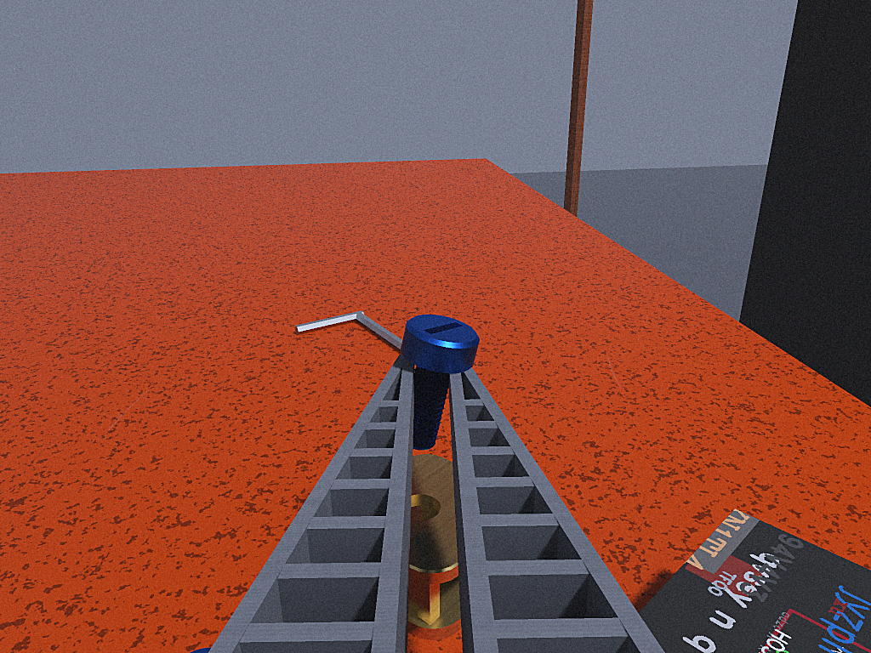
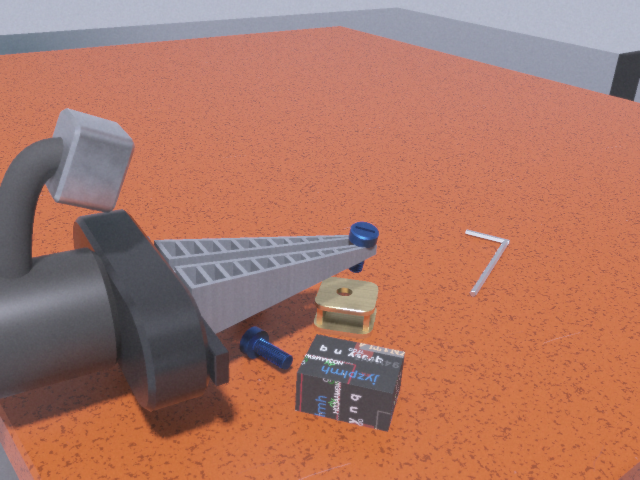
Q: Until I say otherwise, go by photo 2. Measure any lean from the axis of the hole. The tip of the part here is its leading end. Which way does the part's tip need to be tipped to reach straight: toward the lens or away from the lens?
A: Toward the lens, by 10°.
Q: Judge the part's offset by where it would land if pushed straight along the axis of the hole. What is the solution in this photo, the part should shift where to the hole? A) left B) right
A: A
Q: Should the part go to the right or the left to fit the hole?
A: It should go to the left.
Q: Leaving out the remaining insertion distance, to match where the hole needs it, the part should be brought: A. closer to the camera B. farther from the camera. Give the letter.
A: A
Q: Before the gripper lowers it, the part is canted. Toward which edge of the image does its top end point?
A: Right
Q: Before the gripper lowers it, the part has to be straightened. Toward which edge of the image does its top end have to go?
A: Left
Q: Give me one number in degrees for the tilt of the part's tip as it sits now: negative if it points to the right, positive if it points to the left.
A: +8°
